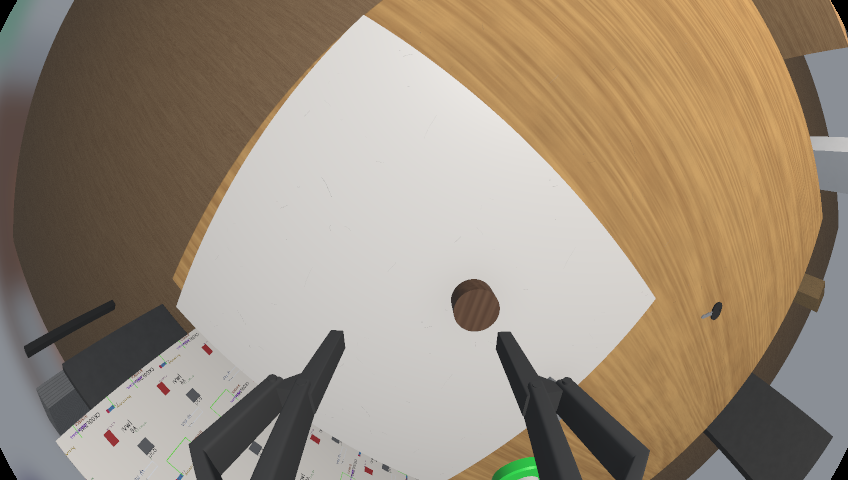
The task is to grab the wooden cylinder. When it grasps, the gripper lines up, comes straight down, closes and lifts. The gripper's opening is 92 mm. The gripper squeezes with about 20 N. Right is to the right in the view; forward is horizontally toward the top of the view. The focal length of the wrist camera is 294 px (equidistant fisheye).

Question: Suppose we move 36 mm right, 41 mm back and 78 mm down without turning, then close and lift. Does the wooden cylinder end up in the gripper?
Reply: No.

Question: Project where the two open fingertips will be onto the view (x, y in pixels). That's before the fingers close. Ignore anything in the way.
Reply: (410, 336) and (511, 334)

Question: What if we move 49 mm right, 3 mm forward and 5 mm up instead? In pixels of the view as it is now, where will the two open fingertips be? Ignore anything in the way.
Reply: (424, 343) and (572, 335)

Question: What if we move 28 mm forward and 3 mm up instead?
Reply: (338, 298) and (502, 300)

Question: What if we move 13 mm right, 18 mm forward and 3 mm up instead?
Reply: (361, 316) and (521, 315)
